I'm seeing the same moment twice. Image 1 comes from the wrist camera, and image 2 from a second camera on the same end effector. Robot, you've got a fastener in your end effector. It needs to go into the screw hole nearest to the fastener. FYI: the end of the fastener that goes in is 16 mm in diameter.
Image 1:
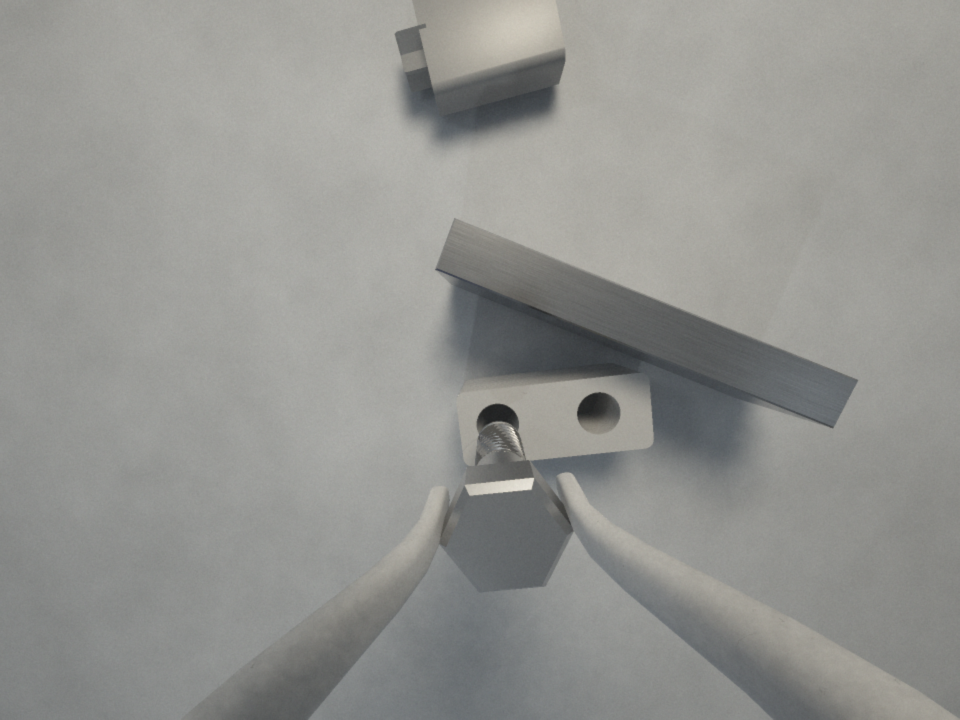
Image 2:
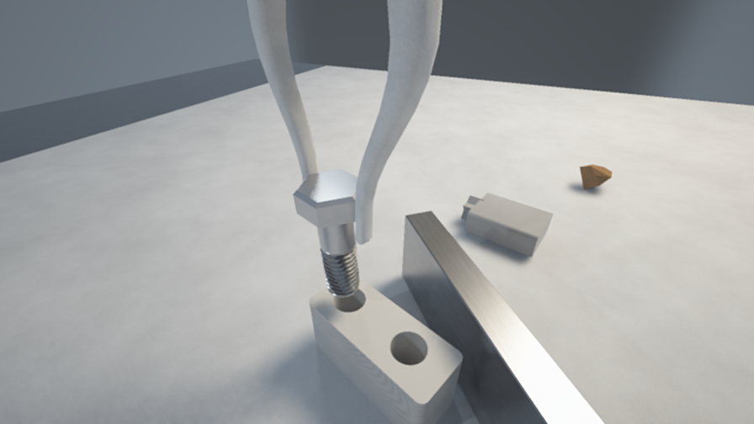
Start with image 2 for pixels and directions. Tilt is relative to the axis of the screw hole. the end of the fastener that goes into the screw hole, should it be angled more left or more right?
left
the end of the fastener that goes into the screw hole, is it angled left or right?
right
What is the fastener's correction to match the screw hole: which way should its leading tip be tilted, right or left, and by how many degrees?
Left, 2 degrees
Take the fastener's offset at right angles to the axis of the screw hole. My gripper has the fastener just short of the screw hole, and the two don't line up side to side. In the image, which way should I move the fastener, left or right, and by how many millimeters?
Right, 2.4 mm
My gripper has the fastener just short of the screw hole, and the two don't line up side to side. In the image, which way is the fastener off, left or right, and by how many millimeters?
Left, 2.4 mm
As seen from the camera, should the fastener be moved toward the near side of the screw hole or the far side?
far
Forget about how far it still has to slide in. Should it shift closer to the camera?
No
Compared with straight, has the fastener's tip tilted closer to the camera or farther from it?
Farther from the camera.
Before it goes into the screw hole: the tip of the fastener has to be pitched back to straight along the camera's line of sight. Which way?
Toward the lens
